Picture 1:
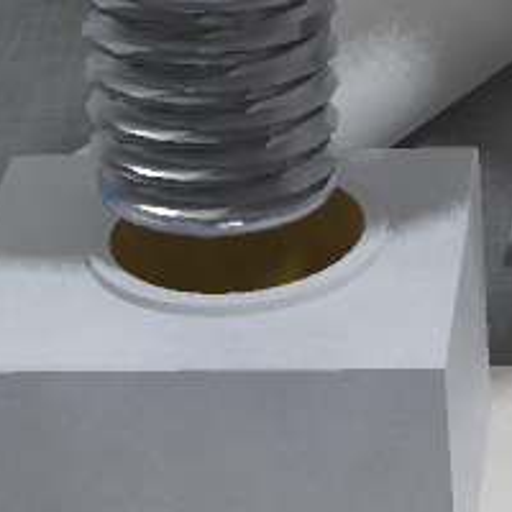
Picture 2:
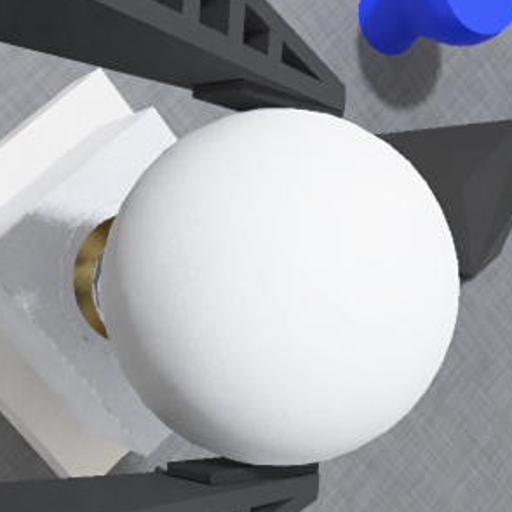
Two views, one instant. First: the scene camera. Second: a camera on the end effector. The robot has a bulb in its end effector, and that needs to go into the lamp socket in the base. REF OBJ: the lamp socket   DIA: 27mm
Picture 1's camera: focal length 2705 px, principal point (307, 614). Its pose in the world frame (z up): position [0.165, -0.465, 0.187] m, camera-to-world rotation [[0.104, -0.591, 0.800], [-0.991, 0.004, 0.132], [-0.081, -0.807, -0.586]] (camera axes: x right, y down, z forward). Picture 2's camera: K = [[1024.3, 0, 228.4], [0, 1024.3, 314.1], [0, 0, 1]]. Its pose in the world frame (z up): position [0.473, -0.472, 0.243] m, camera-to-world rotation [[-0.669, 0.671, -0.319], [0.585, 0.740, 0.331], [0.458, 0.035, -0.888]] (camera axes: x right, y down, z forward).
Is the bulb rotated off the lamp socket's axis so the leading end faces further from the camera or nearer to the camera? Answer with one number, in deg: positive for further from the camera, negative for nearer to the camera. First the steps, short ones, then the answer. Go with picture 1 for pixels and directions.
If it were straight, the bulb would be seen about 63° from end-on
It's seen about 66° from end-on
Its back end leans 66 - 63 = 3° further from the camera, so its leading end points nearer to the camera
Answer: -3
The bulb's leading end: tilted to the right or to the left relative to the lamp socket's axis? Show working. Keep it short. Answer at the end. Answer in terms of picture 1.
Leading end at (216, 187)
10 mm back along its center line: (212, 96)
If it were straight, that would be at (206, 99)
The difference has a component of 6.5 px to the right
At about 9.83 px/mm, that's 6.5 / 9.83 = 0.7 mm
Its back end leans asin(0.7 / 10) = 4° that way, so its leading end points to the left
Answer: left
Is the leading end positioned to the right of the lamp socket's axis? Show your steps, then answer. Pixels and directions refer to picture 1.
Leading end at (216, 187), lamp socket at (236, 230)
Gap along the axis ≈ 5.0 mm
Pushed straight in, it lands at (221, 230)
Its miss has a component of 15.6 px to the left
Scale that way ≈ 9.54 px/mm
Offset = 15.6 / 9.54 = 1.6 mm
Answer: no
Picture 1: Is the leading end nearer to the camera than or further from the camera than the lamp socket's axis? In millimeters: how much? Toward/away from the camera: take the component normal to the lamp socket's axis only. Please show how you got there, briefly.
Picture 1: leading end at (216, 187), lamp socket at (236, 230)
Picture 2: leading end at (153, 285), lamp socket at (138, 279)
Let g be the gap along the axis, d the offset away from picture 1's camera, and s the offset to the right in picture 1
s ≈ -1.6 mm
In picture 1 it looks 4.6 mm out along the axis: 0.89 g + 0.46 d = 4.6
In picture 2 it looks 1.2 mm across the axis (down is positive): 0.79 d - 0.61 s = 1.2
Solving: g = 5.0 mm, d = 0.3 mm
Answer: 0.3 mm further
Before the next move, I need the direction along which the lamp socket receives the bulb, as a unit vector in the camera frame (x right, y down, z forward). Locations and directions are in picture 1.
[0.08, 0.81, 0.59]
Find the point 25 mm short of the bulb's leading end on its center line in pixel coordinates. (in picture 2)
(199, 286)
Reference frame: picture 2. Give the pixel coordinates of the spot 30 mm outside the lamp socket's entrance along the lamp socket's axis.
(204, 280)
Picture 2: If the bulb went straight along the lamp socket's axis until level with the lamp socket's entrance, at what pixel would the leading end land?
(143, 285)
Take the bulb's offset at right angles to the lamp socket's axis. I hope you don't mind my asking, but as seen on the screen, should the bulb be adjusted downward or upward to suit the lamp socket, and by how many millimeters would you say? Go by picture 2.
Upward, 1.2 mm
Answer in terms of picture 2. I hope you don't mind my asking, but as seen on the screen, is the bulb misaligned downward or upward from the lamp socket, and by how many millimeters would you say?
Downward, 1.2 mm
